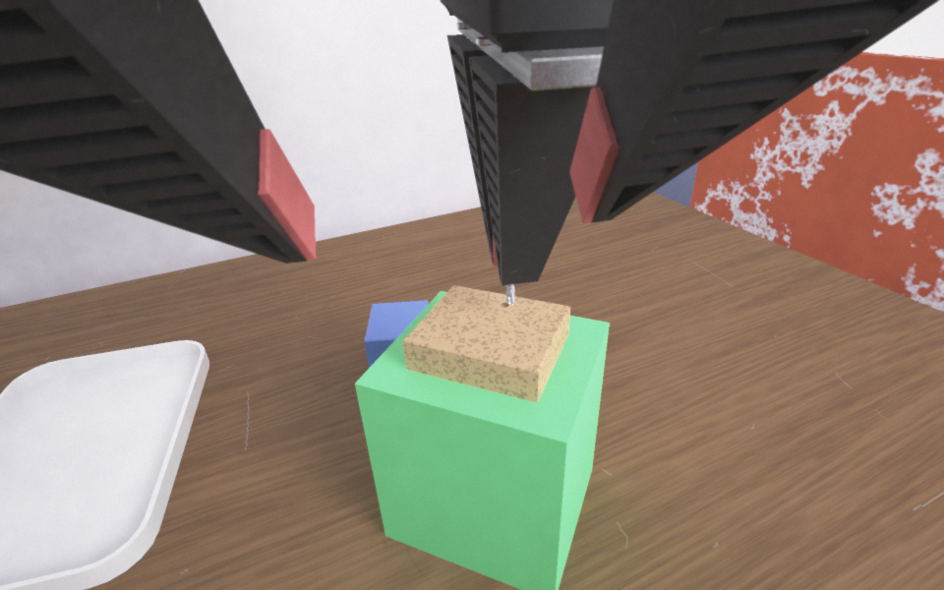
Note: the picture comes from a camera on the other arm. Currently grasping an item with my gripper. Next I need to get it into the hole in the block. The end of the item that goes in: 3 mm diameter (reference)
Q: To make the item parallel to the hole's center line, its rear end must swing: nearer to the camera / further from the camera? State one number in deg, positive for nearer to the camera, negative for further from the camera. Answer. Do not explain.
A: -3
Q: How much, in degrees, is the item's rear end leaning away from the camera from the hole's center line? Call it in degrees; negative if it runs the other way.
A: -3
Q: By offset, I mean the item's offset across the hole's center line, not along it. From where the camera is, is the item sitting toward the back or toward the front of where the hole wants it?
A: front
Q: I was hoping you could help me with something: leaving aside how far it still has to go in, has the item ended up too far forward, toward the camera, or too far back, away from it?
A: forward
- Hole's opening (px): (504, 305)
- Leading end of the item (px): (510, 302)
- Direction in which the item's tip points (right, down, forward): [0.03, 0.83, 0.56]
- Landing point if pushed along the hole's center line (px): (510, 318)
